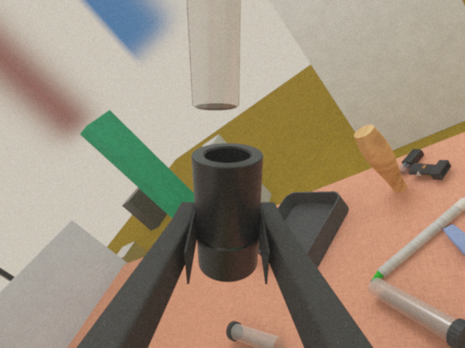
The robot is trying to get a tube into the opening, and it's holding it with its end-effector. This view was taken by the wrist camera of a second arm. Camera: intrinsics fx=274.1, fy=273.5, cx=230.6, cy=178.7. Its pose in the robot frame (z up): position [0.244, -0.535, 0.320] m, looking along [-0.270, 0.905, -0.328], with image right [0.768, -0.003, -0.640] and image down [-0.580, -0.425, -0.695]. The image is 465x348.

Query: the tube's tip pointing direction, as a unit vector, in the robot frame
[-0.64, -0.01, -0.77]
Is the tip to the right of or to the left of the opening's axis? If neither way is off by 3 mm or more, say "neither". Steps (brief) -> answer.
Tip at (215, 106), opening at (227, 153)
Gap along the axis ≈ 20.9 mm
Pushed straight in, it lands at (216, 152)
Its miss has a component of 10.5 px to the left
Scale that way ≈ 2.17 px/mm
Offset = 10.5 / 2.17 = 4.8 mm
Final answer: left
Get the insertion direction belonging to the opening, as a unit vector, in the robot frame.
[-0.64, 0.00, -0.77]
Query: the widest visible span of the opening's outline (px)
46 px
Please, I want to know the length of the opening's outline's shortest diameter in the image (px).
16 px
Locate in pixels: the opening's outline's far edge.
(226, 146)
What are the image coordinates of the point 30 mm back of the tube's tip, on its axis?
(214, 27)
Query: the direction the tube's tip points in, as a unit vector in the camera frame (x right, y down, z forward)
[0.00, 0.91, 0.41]
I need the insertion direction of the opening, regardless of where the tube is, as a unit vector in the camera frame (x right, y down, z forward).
[0.00, 0.91, 0.43]
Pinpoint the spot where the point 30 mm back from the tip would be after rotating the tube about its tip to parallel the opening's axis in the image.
(214, 27)
